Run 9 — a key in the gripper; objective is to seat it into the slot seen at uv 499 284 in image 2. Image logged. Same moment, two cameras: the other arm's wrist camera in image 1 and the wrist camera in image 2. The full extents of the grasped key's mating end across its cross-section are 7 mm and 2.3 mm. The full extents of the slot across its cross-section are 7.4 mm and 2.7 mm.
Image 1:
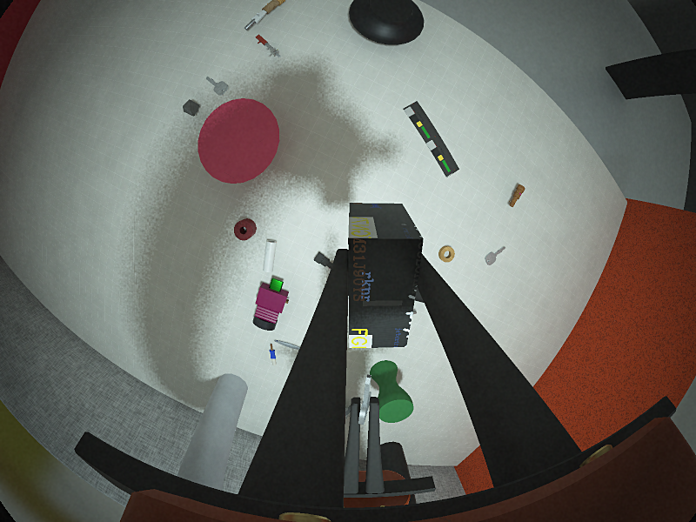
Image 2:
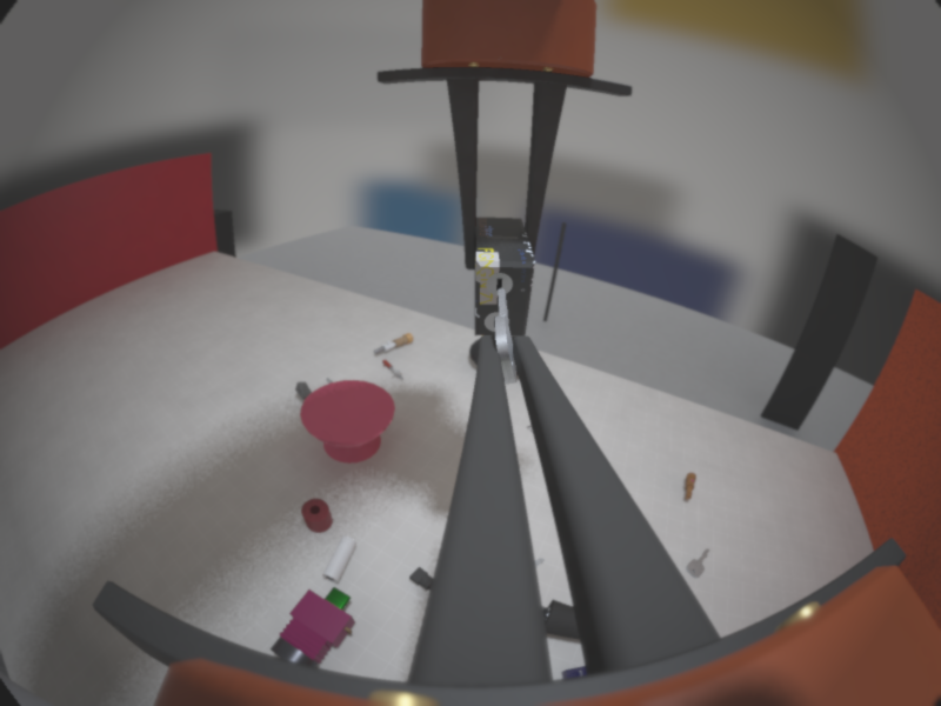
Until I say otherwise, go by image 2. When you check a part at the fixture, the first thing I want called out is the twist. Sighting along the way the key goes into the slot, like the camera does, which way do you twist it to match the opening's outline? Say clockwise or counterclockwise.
clockwise
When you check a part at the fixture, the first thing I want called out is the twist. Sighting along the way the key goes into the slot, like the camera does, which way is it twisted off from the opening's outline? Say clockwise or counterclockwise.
counterclockwise
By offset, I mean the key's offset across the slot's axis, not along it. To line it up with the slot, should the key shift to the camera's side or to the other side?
the other side
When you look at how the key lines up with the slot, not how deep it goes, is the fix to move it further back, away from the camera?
Yes
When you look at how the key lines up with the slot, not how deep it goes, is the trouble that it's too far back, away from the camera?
No
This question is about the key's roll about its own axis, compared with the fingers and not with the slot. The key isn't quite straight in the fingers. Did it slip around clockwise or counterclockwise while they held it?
It slipped around counterclockwise, 15 degrees.
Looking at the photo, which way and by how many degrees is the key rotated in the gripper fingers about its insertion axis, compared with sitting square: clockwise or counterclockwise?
counterclockwise, 15°
